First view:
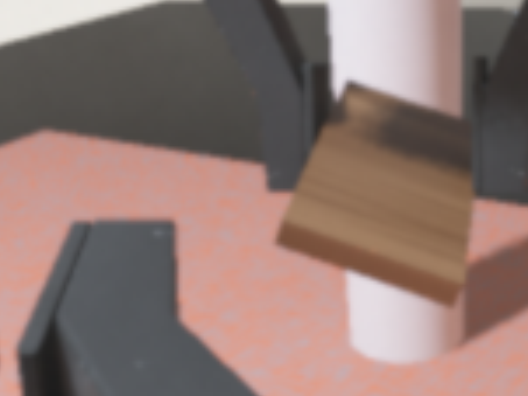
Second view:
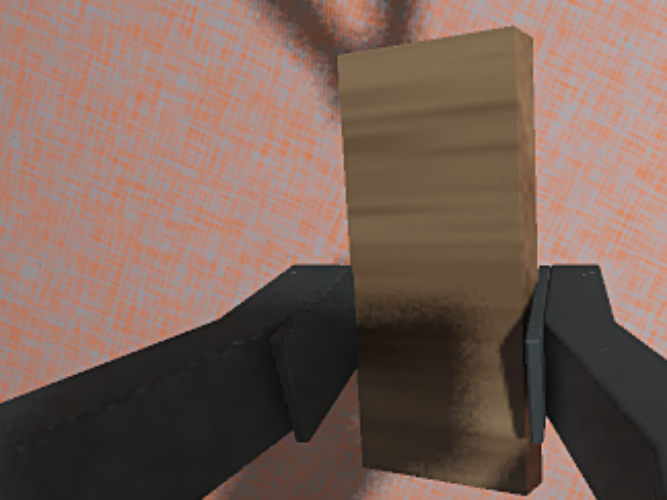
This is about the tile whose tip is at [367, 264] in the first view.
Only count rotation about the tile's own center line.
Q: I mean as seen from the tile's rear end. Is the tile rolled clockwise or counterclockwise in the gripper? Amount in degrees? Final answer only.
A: Counterclockwise, 22.2°

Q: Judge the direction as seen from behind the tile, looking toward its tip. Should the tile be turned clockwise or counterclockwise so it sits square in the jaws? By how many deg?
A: Clockwise, 22.2°

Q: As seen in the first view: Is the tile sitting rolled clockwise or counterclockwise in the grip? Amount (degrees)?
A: Clockwise, 22.2°

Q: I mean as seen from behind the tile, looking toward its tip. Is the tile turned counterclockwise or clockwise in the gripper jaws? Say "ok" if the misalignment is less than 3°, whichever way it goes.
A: Counterclockwise
